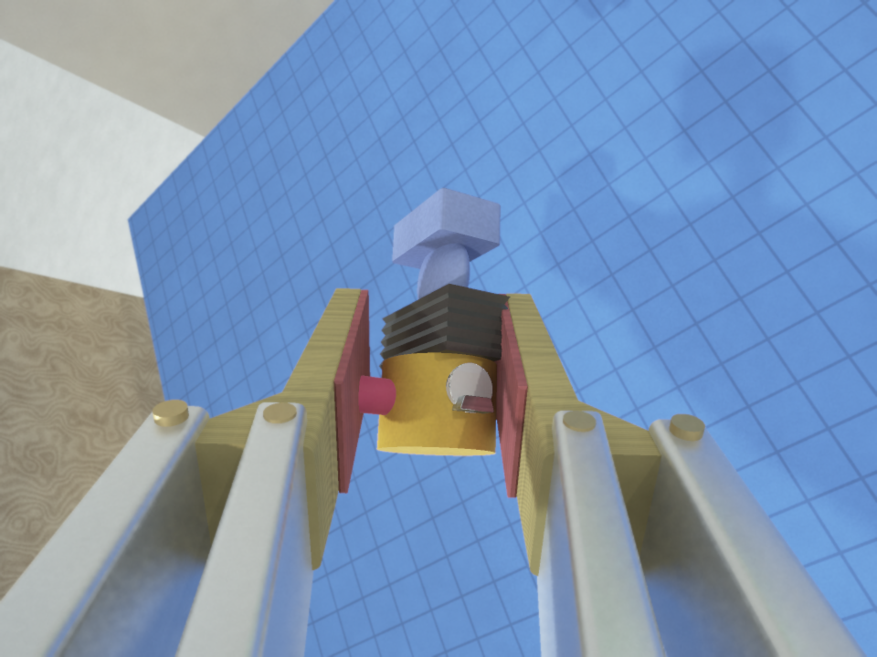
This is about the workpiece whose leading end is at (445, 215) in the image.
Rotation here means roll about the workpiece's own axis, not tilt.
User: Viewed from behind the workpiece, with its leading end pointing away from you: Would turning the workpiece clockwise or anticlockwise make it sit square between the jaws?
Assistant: anticlockwise

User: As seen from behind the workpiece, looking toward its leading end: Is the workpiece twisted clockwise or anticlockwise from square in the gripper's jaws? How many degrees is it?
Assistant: clockwise, 28.0°
